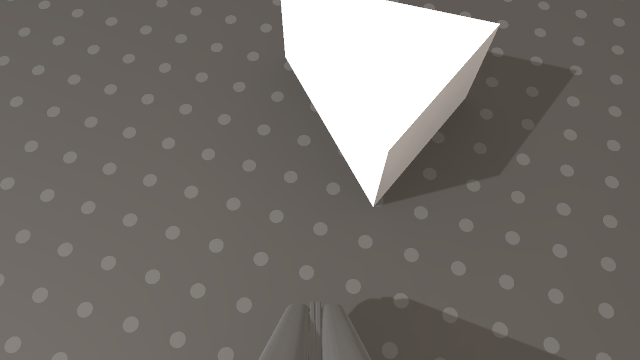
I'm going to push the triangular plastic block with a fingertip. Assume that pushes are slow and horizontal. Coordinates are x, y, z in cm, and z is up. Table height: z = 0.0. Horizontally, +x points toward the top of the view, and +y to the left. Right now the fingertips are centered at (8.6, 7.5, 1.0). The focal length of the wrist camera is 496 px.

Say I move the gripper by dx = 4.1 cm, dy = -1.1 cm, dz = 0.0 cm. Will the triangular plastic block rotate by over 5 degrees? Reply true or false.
true
